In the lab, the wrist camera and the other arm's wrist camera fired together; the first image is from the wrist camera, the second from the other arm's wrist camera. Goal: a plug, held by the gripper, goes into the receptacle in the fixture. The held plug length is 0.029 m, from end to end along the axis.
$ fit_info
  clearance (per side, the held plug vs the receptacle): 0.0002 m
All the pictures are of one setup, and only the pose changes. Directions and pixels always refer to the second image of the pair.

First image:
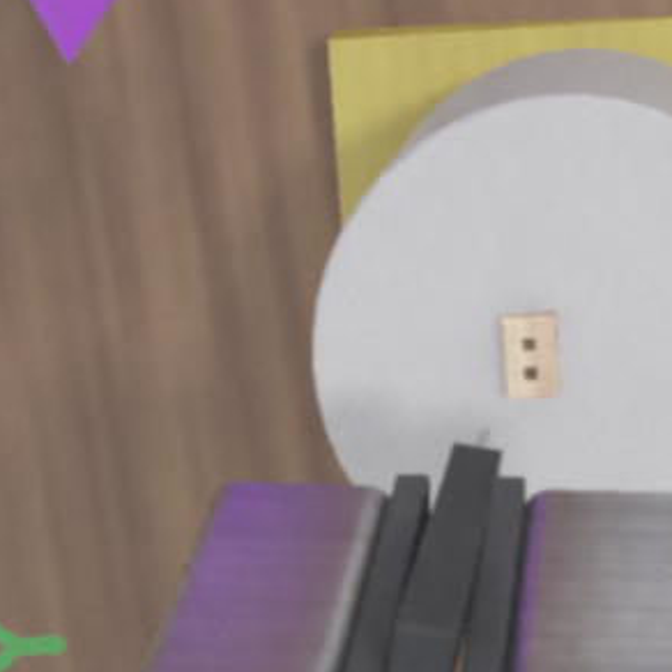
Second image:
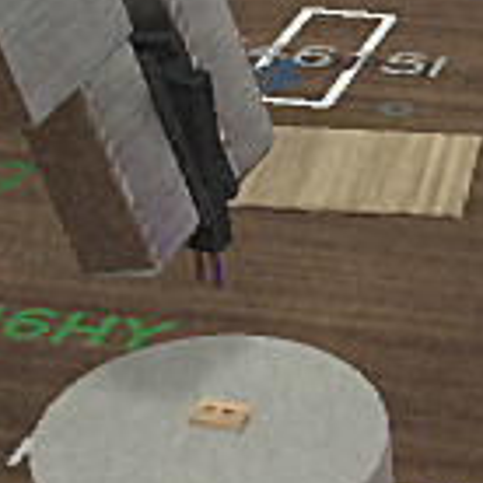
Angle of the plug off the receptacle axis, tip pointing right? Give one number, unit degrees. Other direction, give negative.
0
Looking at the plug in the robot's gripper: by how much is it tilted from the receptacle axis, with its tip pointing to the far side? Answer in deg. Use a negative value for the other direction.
0
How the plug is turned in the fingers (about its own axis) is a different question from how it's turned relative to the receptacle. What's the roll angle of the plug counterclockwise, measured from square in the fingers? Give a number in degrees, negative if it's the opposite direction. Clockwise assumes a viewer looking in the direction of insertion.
-8
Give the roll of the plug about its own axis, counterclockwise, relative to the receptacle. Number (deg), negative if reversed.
-13

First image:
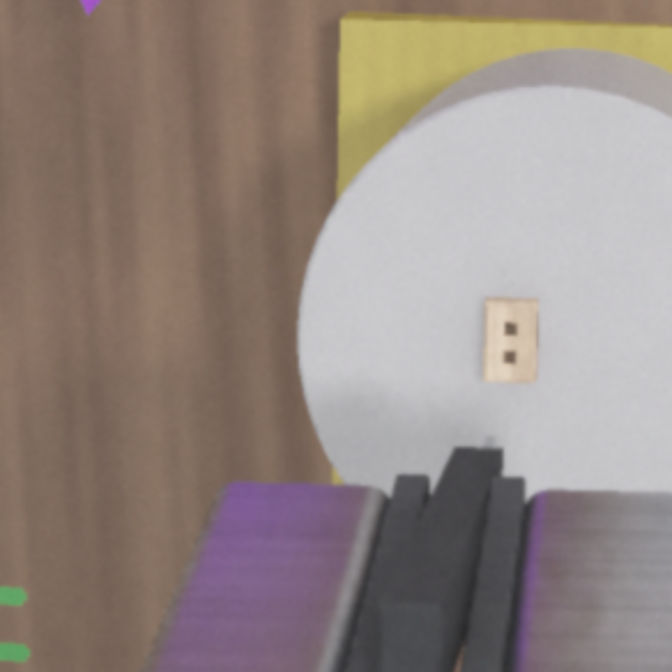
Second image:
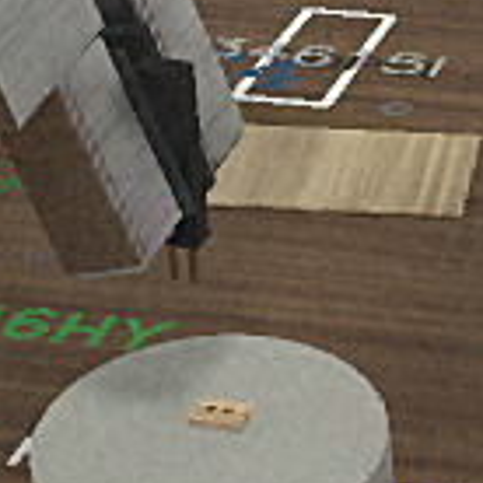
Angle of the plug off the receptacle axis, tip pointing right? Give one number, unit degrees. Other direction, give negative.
-2
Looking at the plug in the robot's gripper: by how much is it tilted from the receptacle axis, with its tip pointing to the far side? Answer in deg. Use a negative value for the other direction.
0
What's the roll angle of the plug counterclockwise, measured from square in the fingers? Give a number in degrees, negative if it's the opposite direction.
0
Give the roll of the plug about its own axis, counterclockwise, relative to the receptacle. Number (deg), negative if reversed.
0

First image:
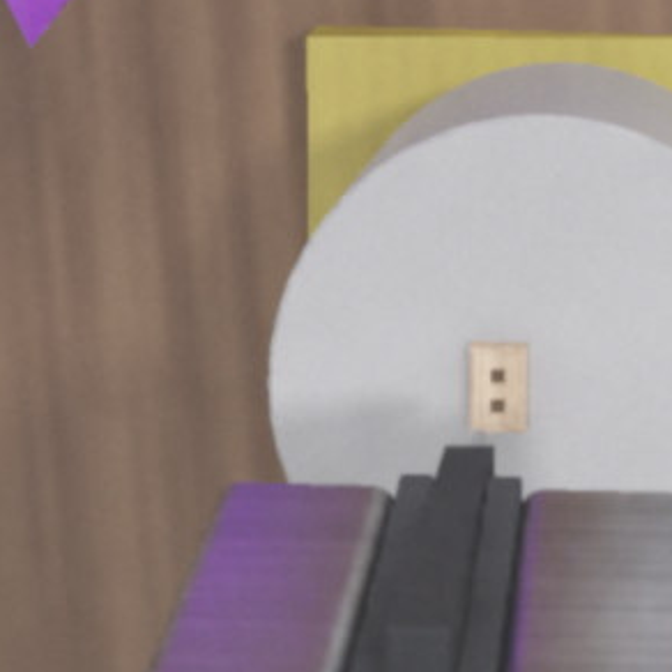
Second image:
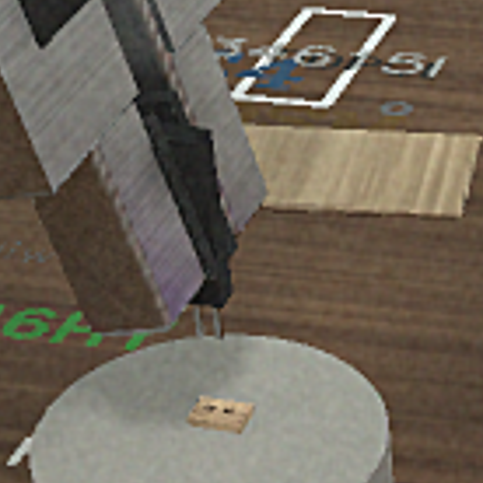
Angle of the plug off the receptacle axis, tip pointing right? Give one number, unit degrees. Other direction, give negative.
0
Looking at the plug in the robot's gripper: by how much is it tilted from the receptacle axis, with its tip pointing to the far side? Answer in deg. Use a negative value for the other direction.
0
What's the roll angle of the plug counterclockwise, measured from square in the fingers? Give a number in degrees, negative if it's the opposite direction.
1
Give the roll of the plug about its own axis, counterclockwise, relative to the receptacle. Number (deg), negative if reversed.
0

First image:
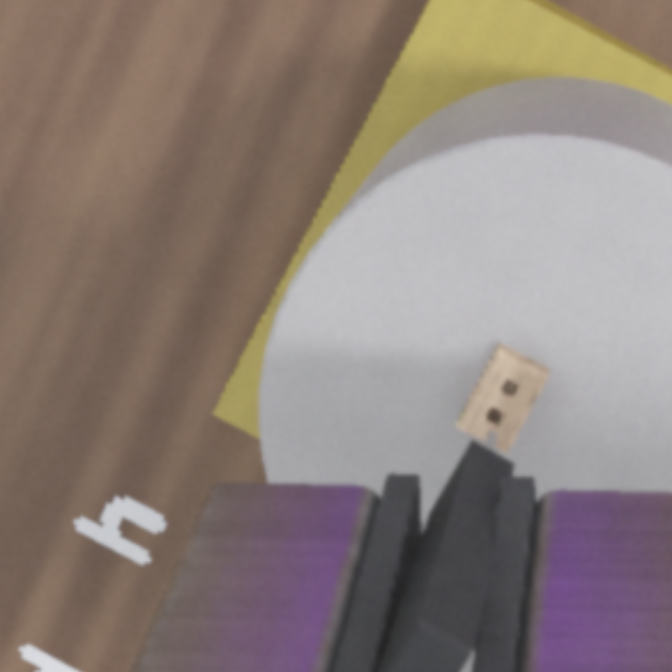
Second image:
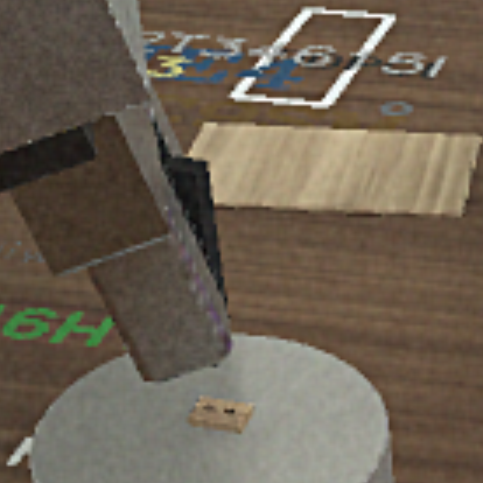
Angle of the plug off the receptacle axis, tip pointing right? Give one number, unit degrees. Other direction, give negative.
0
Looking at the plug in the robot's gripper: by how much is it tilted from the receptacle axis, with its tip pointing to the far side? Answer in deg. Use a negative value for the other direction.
0
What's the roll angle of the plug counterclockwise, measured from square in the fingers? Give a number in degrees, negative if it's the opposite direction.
-29
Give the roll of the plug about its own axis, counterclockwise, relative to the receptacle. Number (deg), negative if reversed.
-2

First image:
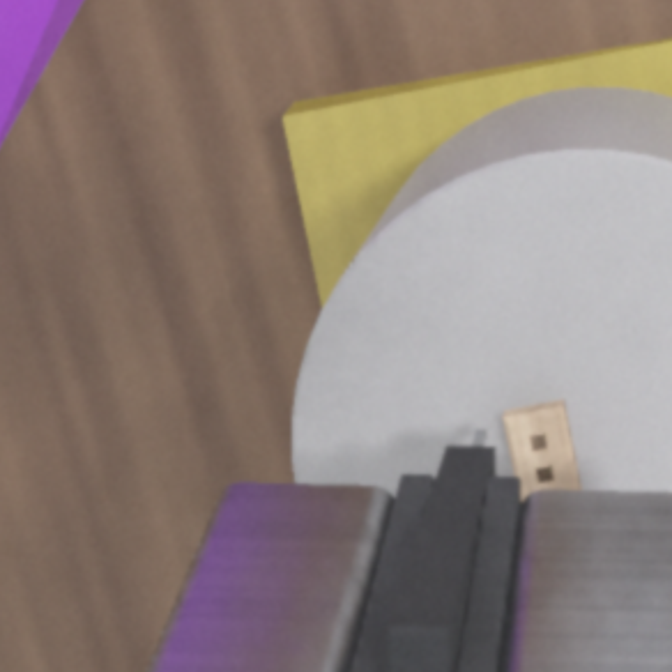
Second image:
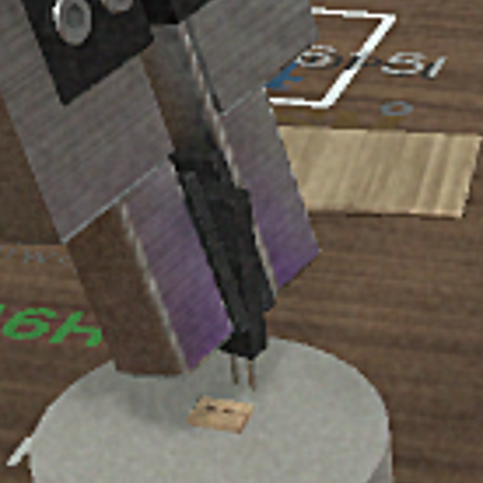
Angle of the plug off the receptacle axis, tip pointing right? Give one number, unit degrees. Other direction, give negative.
0
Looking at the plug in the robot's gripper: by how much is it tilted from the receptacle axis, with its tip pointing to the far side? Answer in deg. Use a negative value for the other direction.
0
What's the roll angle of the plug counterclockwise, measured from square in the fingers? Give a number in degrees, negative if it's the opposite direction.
0
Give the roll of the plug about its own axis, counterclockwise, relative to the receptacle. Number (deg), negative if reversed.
-12
